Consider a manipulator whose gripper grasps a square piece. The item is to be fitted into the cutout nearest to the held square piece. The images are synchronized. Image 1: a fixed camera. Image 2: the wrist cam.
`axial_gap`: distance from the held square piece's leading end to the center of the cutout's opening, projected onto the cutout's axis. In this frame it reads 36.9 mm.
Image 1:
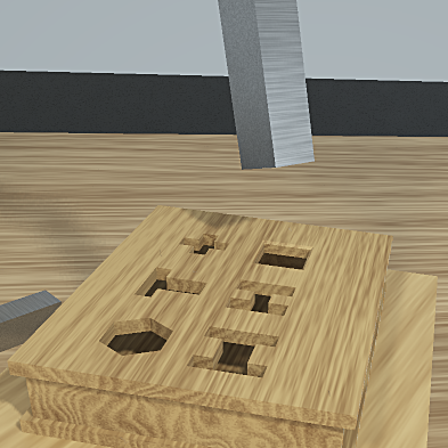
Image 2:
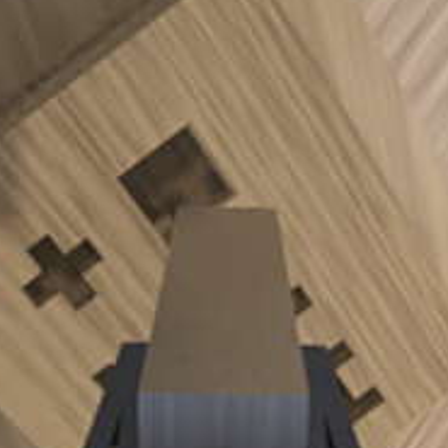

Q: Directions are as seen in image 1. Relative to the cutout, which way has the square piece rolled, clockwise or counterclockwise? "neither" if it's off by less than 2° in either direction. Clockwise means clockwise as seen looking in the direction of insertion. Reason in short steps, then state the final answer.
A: Across its tip, its midline runs from [258, 168] to [296, 162]
Matched to the cutout, that would run from [272, 167] to [283, 163]
So it's rolled about 35° clockwise
Answer: clockwise

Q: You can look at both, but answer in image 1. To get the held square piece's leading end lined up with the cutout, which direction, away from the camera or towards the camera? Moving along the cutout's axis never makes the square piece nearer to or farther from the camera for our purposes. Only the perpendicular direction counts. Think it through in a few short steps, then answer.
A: Image 1: tip at [278, 165], cutout at [282, 254]
Image 2: tip at [226, 254], cutout at [176, 186]
Let g be the gap along the axis, d the offset away from image 1's camera, and s the offset to the right in image 1
s ≈ -3.0 mm
In image 1 it looks 32.1 mm out along the axis: 0.9 g + 0.44 d = 32.1
In image 2 it looks 16.0 mm out along the axis: 0.37 g - 0.93 d - 0.02 s = 16.0
Solving: g = 36.9 mm, d = -2.5 mm
Answer: away

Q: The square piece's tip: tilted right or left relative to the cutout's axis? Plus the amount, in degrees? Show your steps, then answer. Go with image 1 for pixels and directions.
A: Tip at [278, 165]
50 mm back along its center line: [259, 16]
If it were straight, that would be at [283, 16]
The difference has a component of 25.2 px left
At about 3.0 px/mm, that's 25.2 / 3.0 = 8.4 mm
Its back end leans asin(8.4 / 50) = 10° that way, so its tip points right
Answer: right, 10°

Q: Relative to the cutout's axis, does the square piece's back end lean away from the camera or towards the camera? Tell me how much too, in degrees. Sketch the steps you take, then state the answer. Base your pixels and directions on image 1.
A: If it were straight, the square piece would be seen about 71° from end-on
It's seen about 87° from end-on
Its back end leans 87 - 71 = 16° away from the camera, so its tip points towards the camera
Answer: away, 16°
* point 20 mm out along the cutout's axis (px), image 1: [284, 206]
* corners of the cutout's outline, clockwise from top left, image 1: [264, 241], [310, 247], [301, 268], [252, 261]
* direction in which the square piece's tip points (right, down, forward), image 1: [0.11, 0.95, 0.29]
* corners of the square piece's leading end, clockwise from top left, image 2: [177, 205], [276, 208], [273, 301], [177, 299]
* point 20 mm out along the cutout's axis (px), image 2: [203, 211]
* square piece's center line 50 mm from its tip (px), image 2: [224, 338]
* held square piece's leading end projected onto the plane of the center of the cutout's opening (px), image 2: [175, 202]
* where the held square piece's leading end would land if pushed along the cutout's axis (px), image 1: [274, 256]
